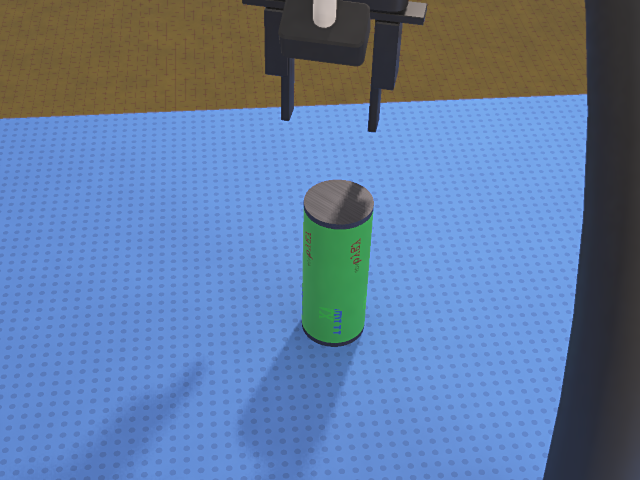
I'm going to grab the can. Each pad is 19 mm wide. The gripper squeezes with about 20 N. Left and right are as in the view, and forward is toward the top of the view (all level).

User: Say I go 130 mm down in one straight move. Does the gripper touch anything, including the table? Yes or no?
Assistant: No
